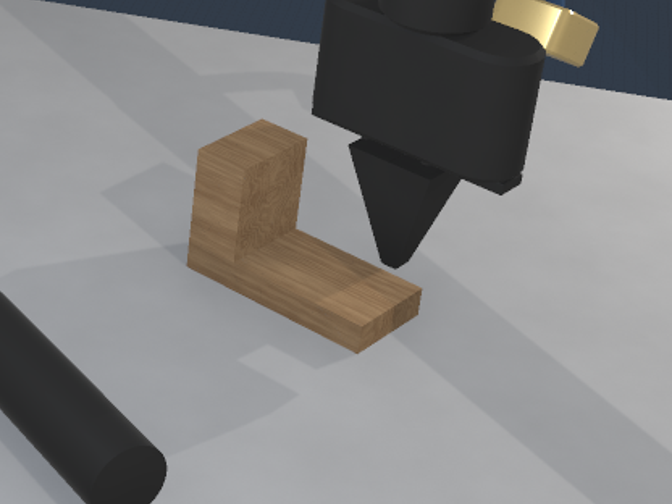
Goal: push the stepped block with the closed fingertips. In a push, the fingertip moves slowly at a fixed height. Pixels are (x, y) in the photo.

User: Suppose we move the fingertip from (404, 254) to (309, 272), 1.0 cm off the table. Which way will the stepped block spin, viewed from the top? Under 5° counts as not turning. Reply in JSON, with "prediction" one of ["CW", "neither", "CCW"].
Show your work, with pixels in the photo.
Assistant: In the photo, it goes mostly left.
The center of mass is at (276, 235). Projected to the push's height, it's at (273, 259).
The push's line passes below the center of mass.
Pushing left, below the center of mass, turns it clockwise.
Answer: {"prediction": "CW"}
